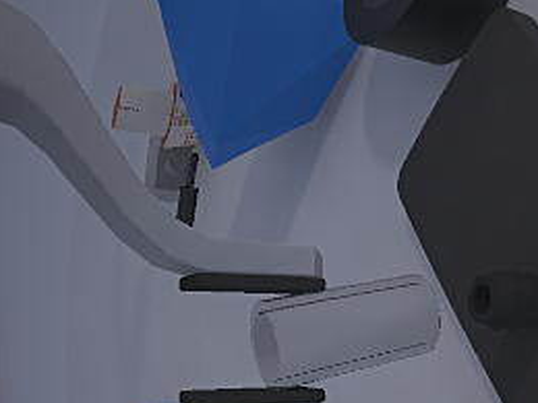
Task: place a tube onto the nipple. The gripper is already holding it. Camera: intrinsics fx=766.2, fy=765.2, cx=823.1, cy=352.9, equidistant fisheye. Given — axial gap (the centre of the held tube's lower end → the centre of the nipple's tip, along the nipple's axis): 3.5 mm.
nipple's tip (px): (481, 299)
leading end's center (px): (419, 313)
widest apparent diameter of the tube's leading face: 80 px
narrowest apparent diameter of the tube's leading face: 41 px
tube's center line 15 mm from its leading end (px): (337, 331)
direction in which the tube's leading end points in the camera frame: [0.46, -0.20, 0.87]
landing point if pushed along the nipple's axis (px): (437, 314)
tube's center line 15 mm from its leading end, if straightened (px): (335, 311)
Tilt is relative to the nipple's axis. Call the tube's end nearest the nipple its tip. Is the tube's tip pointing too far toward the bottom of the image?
No
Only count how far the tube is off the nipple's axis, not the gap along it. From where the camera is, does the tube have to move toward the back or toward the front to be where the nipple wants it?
front
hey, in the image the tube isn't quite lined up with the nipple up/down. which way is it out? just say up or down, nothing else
down
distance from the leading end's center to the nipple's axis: 12.2 mm
